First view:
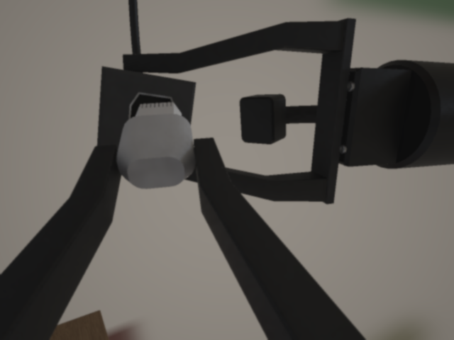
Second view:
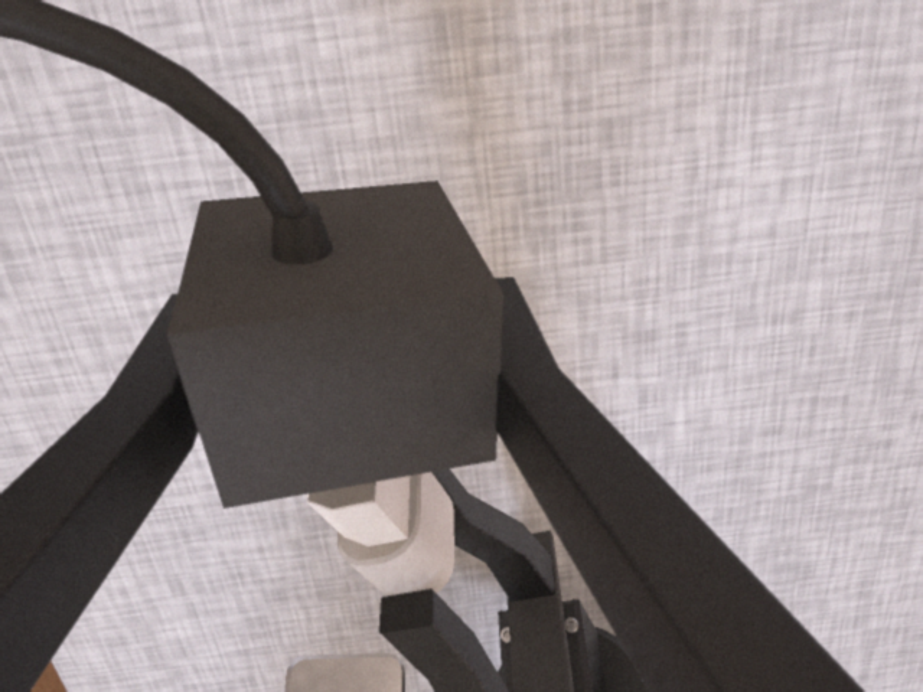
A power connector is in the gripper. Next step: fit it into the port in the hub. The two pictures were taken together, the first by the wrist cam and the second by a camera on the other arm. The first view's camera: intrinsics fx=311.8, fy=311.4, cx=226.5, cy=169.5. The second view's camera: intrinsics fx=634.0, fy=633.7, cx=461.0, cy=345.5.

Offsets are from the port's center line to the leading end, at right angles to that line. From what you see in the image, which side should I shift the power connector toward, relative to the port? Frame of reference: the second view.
The left
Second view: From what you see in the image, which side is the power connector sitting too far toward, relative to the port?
The right
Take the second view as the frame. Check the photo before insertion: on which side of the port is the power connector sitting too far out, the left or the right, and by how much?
The right, 1.3 mm
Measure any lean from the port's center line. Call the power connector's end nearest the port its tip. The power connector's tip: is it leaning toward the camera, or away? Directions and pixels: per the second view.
toward
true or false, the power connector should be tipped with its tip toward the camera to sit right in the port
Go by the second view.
false
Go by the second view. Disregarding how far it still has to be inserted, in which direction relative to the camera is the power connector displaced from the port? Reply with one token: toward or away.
toward
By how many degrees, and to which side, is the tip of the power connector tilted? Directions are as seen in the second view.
22° to the left
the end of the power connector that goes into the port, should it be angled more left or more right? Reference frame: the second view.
right
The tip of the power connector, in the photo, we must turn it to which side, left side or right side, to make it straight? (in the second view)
right
